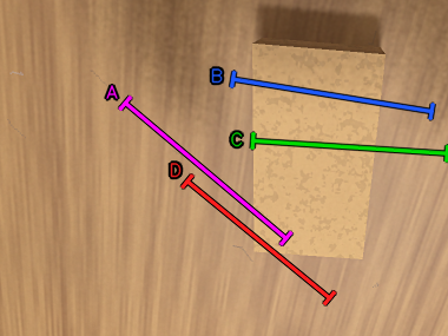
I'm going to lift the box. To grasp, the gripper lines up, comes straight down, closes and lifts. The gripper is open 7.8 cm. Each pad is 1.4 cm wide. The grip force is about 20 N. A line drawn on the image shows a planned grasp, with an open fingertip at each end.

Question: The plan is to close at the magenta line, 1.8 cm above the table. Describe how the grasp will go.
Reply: A finger hits the box on the way in.
